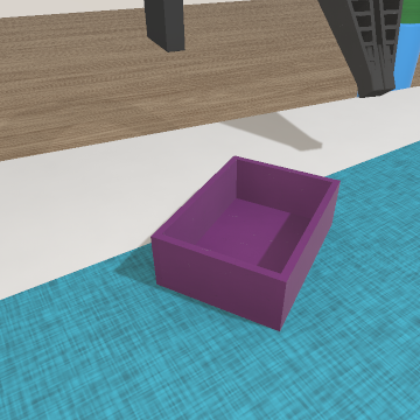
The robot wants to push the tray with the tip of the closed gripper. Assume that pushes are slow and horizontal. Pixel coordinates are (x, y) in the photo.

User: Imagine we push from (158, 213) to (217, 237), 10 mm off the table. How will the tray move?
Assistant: It slides, and turns counterclockwise by about 10° (seen from above).
